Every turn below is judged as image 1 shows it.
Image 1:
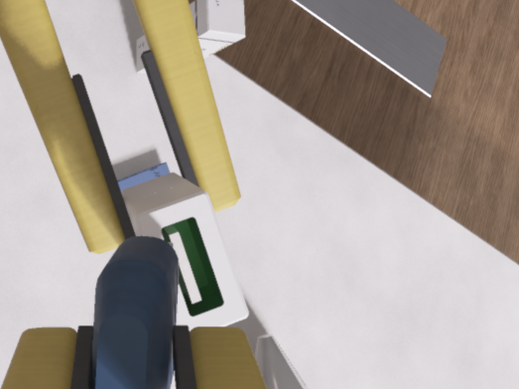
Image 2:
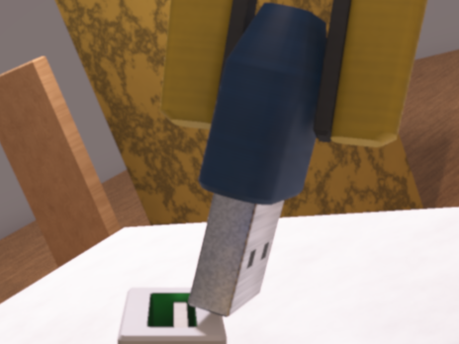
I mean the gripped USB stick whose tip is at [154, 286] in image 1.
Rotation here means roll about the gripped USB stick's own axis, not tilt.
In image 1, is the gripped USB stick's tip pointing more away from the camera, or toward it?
away

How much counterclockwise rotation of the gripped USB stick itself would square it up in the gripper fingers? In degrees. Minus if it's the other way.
3
